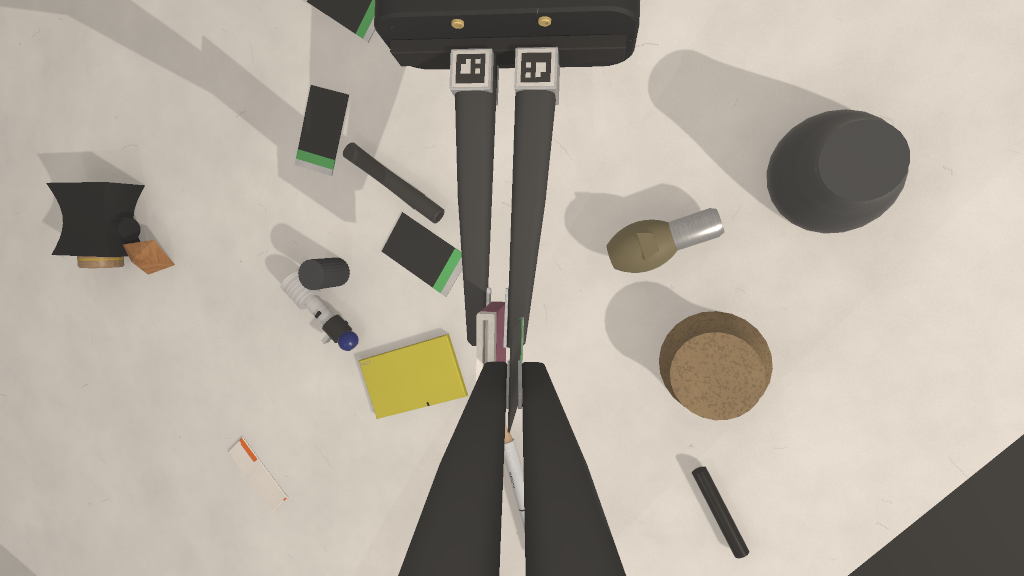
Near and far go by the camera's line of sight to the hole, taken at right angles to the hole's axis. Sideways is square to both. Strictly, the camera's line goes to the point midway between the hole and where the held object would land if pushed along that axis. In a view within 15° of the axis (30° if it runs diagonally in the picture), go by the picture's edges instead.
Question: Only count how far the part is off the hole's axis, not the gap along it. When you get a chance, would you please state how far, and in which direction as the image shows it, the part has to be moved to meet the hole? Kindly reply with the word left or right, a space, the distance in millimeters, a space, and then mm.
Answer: left 11 mm
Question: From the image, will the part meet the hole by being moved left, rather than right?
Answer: Yes
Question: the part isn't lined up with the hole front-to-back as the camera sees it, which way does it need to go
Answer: back, away from the camera
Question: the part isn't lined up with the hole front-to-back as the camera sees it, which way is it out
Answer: forward, toward the camera
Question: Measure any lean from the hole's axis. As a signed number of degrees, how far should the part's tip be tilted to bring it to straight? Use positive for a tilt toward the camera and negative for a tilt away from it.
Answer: +6.8°
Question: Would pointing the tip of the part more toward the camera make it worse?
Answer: No
